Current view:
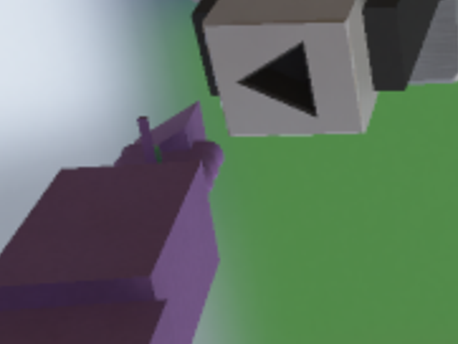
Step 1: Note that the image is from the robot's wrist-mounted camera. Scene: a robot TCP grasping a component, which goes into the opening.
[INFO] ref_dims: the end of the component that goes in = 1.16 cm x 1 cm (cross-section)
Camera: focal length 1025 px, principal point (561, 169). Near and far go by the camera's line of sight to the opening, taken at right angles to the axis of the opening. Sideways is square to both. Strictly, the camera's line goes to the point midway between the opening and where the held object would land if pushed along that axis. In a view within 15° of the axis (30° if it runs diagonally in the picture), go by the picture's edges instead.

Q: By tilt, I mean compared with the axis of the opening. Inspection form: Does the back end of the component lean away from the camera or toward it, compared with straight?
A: The back end leans 9° toward the camera.
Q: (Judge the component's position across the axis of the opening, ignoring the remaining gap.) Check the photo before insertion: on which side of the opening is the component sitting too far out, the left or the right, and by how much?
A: The left, 9.3 mm
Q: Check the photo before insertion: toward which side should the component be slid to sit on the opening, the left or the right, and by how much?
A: The right, 9.3 mm
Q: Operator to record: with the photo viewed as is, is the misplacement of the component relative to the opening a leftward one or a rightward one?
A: Leftward
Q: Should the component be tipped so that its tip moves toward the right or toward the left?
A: Its tip should move toward the right.
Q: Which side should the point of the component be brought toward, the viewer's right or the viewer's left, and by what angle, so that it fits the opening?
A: The viewer's right, 3°
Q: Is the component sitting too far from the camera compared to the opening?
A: Yes
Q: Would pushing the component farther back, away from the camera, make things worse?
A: Yes
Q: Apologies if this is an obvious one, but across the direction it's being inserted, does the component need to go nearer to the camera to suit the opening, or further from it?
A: nearer
